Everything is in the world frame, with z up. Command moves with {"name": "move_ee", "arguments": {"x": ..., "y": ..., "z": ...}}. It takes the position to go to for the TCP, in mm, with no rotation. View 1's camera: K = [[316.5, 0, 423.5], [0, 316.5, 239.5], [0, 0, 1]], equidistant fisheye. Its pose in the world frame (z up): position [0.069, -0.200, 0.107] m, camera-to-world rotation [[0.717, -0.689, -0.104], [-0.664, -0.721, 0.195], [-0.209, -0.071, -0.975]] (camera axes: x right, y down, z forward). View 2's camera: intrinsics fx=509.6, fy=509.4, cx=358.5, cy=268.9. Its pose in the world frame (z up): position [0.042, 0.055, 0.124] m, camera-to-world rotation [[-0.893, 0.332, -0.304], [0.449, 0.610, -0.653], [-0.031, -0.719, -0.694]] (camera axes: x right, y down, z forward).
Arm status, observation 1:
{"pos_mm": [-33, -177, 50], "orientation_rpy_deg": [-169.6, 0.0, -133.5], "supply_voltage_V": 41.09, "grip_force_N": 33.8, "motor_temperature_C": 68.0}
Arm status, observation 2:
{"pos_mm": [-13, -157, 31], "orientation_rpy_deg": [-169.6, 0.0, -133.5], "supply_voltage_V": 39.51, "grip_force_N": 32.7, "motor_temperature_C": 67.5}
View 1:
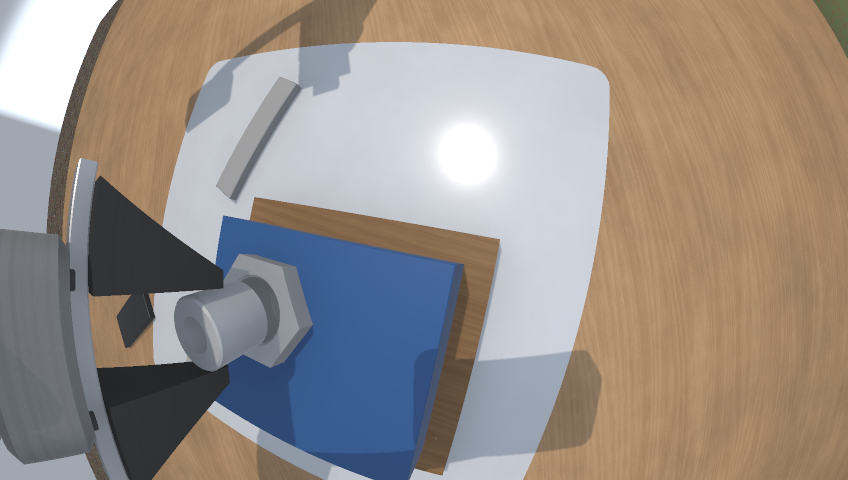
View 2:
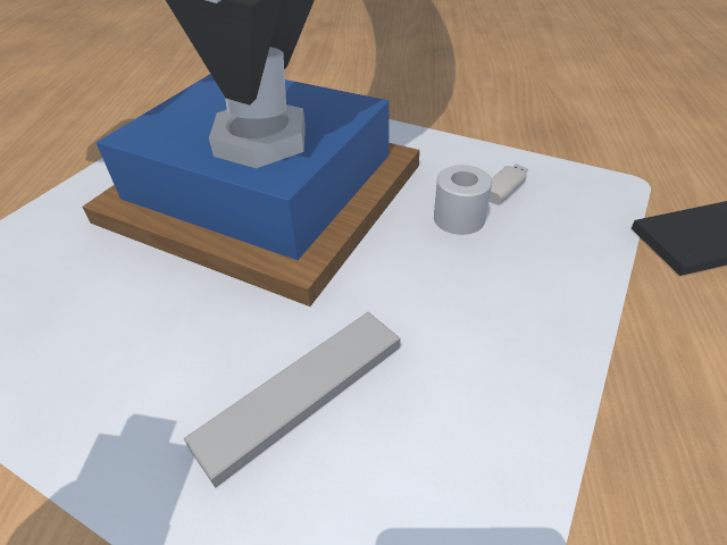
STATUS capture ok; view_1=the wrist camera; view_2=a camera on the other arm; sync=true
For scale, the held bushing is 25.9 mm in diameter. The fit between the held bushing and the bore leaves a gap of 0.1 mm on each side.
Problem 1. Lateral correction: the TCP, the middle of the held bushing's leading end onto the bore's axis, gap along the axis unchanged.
{"name": "move_ee", "arguments": {"x": -12, "y": -157, "z": 31}}
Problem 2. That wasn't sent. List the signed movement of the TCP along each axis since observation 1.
[20, 20, -19]
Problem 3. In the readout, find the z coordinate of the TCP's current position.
31 mm
